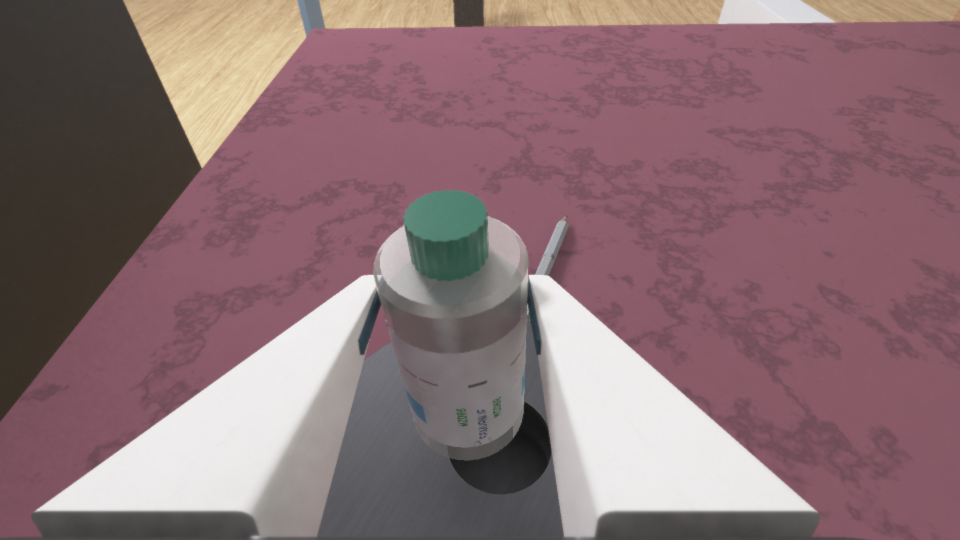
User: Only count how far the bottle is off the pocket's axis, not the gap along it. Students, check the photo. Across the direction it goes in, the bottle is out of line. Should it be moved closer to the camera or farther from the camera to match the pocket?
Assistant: Farther
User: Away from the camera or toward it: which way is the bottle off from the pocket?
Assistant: toward
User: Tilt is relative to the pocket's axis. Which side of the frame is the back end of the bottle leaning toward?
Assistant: Left
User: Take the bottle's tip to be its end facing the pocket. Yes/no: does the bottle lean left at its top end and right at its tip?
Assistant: yes
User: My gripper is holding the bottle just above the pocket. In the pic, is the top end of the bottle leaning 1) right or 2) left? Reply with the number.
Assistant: 2
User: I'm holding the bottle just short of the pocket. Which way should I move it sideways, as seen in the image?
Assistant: Right.
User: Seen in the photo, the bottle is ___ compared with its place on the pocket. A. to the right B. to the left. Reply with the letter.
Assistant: B
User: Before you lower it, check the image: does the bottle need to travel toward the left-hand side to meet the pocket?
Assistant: No
